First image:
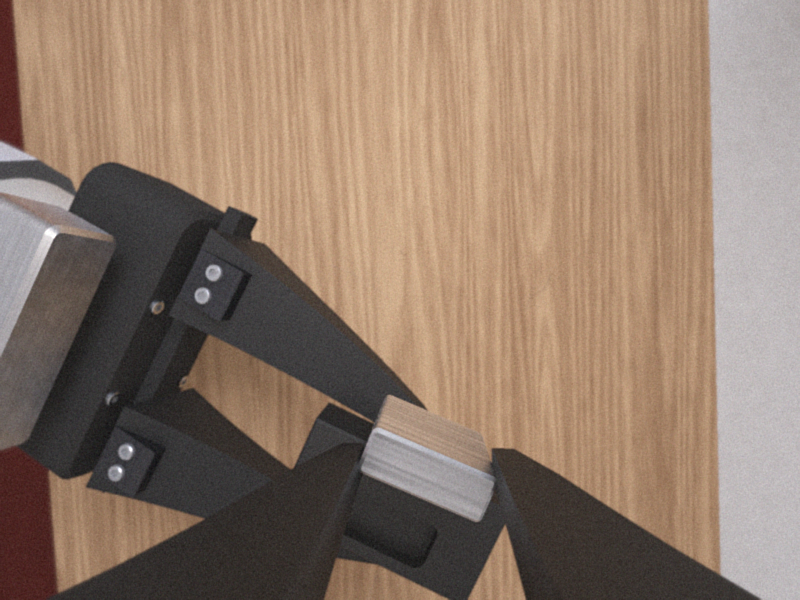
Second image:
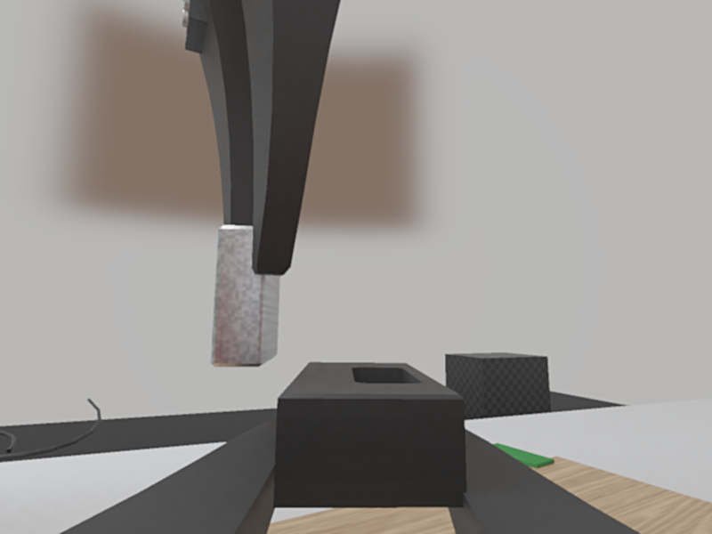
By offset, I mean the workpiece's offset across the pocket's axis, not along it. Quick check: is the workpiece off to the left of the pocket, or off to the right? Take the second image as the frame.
It's off to the left.
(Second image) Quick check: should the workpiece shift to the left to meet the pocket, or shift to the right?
It should shift to the right.
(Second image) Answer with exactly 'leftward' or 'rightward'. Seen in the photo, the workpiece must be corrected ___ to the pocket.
rightward
